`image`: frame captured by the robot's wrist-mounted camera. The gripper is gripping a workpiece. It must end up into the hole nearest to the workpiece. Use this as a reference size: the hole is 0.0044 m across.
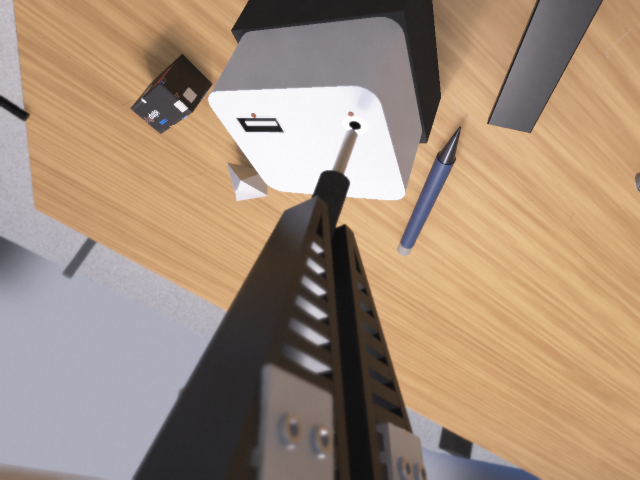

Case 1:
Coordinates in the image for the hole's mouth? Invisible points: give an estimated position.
(355, 125)
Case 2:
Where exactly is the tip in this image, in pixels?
(352, 132)
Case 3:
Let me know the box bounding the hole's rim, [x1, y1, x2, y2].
[348, 120, 361, 130]
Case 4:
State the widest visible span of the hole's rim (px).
14 px
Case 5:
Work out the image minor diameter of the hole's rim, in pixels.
9 px
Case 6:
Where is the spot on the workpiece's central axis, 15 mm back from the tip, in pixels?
(338, 171)
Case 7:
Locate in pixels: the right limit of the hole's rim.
(361, 127)
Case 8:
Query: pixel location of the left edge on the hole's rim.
(348, 122)
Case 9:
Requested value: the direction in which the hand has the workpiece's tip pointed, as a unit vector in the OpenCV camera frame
[0.31, -0.86, 0.40]
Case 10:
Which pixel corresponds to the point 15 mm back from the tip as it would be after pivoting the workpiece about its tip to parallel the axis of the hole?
(338, 171)
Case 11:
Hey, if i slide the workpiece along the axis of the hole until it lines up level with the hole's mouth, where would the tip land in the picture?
(358, 116)
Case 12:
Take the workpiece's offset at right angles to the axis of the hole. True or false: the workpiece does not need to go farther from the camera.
False
